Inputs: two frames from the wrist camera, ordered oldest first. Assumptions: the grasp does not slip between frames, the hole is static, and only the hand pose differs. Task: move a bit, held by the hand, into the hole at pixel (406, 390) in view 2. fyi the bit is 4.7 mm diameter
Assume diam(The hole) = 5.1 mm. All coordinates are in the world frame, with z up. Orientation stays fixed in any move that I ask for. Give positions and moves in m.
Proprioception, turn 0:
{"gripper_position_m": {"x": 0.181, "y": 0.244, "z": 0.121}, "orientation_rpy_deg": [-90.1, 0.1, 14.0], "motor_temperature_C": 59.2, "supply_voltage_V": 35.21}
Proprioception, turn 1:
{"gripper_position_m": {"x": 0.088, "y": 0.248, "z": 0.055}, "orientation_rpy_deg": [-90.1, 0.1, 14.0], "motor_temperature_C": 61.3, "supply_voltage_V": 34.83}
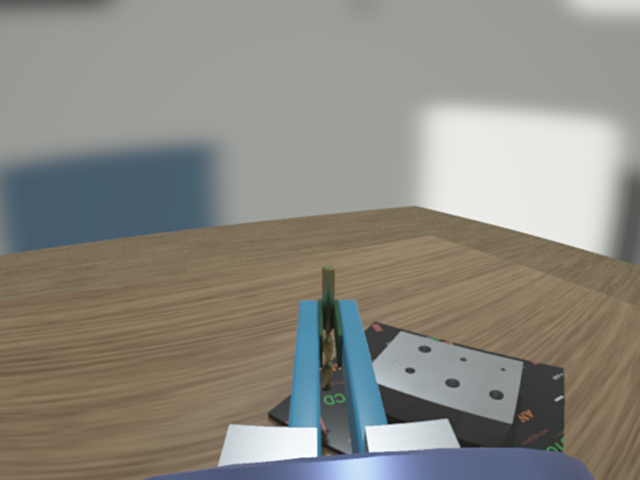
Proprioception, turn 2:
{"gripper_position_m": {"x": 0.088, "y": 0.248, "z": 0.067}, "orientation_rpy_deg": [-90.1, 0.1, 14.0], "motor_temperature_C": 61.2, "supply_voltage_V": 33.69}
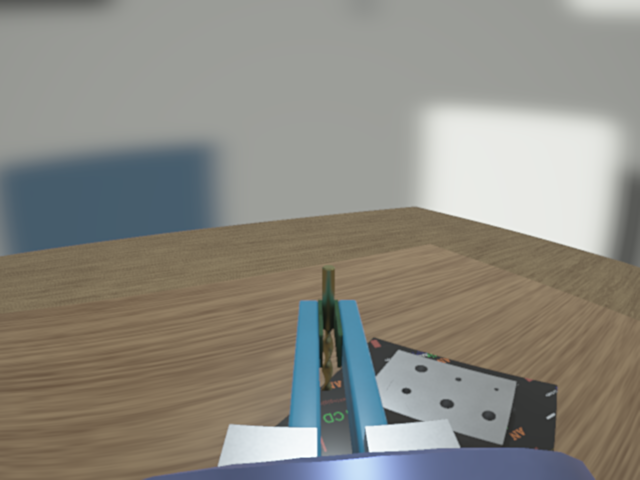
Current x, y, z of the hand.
{"x": 0.088, "y": 0.248, "z": 0.067}
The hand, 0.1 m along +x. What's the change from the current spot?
{"x": 0.100, "y": 0.000, "z": 0.000}
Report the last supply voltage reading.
33.69 V
